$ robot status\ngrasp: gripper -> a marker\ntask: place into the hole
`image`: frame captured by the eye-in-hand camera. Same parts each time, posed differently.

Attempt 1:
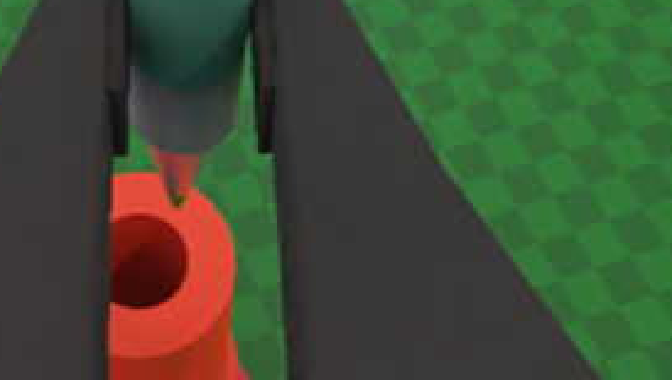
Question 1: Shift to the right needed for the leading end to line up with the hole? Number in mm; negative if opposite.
-5

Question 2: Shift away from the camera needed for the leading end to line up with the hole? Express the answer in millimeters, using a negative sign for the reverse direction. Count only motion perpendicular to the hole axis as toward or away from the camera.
0

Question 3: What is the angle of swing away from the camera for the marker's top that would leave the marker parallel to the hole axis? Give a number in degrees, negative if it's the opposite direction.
1.5
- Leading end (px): (176, 205)
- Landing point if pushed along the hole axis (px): (176, 262)

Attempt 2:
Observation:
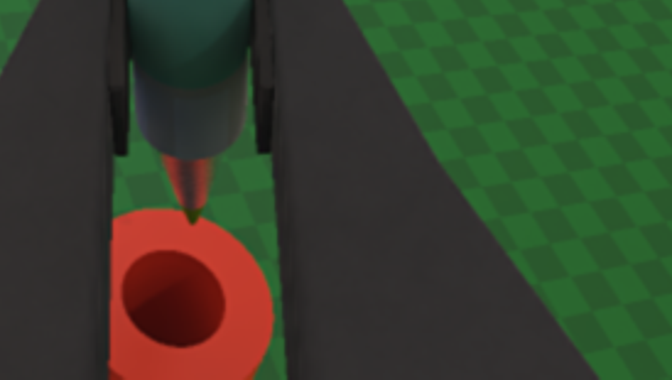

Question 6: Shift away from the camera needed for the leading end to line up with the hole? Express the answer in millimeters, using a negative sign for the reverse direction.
-5

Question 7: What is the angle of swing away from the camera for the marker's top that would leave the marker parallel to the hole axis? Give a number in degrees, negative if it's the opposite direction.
12.0
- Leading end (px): (192, 220)
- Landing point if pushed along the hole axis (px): (176, 264)

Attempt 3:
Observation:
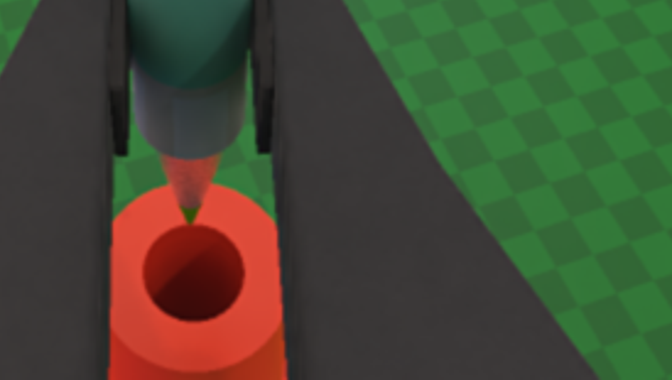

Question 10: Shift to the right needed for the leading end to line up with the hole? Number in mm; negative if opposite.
0

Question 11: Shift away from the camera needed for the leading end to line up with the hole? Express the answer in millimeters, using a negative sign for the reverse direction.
-1

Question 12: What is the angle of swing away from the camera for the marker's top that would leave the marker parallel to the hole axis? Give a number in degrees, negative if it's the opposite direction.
0.0
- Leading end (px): (190, 219)
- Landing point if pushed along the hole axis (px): (191, 268)

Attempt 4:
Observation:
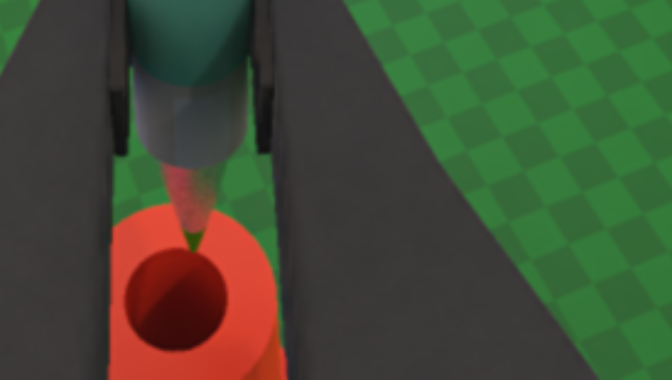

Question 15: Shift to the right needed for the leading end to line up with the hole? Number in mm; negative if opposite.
-4

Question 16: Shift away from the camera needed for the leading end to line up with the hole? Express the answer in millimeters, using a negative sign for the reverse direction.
0

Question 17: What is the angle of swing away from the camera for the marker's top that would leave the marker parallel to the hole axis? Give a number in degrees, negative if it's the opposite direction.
-7.4
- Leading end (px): (193, 247)
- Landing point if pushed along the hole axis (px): (201, 290)

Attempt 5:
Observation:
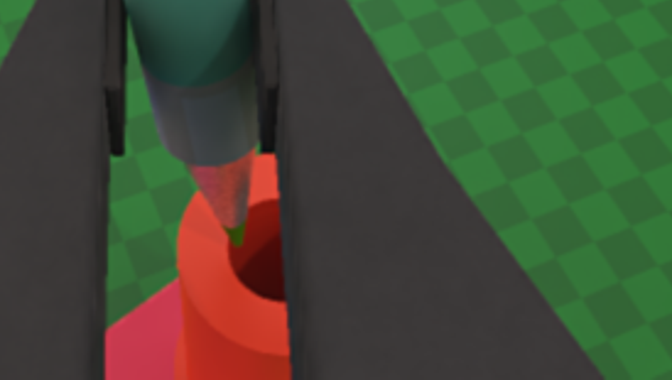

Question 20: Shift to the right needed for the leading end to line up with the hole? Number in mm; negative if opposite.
6

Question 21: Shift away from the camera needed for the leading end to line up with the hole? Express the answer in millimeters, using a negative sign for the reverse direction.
1

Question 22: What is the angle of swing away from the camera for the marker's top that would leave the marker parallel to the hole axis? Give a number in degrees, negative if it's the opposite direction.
-5.0
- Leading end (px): (237, 242)
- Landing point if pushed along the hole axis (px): (237, 250)

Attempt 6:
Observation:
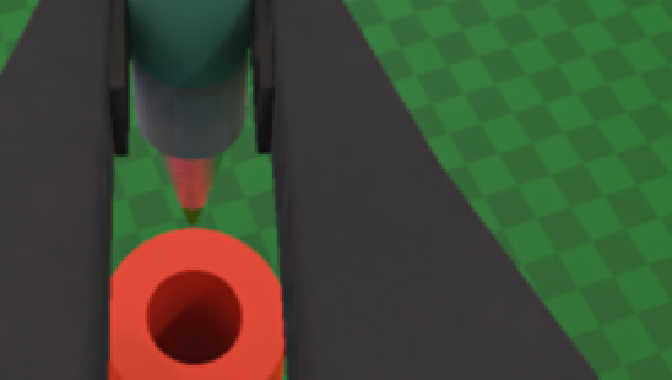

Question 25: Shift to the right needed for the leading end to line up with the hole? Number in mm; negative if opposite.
0

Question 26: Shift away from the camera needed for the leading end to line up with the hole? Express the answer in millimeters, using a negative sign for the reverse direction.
0

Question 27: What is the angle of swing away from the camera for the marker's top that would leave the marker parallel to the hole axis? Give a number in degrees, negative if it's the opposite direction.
0.0
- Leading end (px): (192, 220)
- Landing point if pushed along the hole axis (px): (194, 316)

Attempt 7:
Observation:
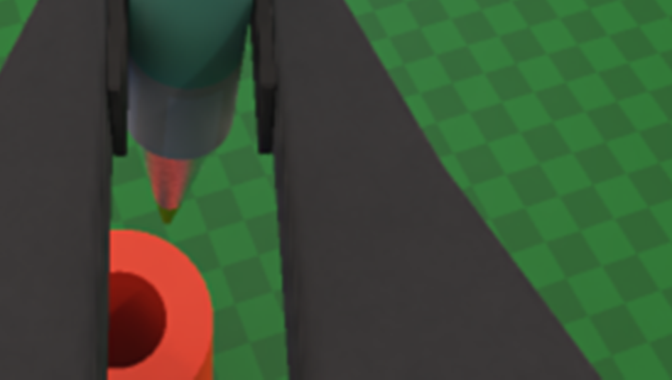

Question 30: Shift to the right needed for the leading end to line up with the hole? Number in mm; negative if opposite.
-8

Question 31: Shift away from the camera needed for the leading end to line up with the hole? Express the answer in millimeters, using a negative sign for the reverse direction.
-2

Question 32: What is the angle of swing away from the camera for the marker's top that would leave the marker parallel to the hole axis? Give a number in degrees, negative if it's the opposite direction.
0.5
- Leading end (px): (166, 220)
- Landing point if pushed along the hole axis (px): (170, 302)

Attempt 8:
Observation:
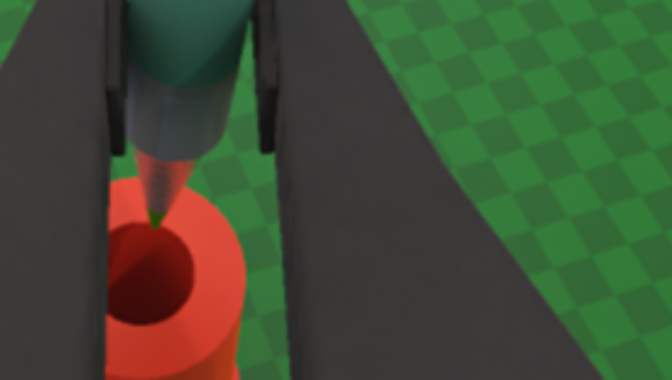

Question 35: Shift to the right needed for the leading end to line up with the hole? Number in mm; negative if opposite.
-2

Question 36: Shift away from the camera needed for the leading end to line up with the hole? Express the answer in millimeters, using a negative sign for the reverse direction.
-5

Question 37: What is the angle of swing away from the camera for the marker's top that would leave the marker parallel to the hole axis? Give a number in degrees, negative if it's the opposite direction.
-0.6
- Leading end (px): (155, 224)
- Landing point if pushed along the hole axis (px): (154, 240)
